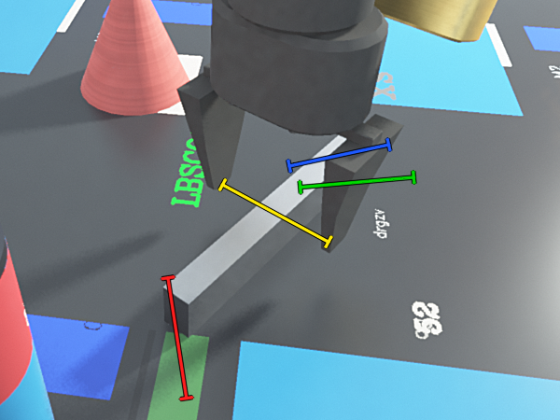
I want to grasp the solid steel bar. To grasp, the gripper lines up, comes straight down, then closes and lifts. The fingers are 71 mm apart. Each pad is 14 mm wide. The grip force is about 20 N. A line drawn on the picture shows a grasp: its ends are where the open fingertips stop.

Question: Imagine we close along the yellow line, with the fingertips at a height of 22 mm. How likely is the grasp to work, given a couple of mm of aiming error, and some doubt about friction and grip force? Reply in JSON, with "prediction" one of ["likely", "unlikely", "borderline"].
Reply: {"prediction": "likely"}
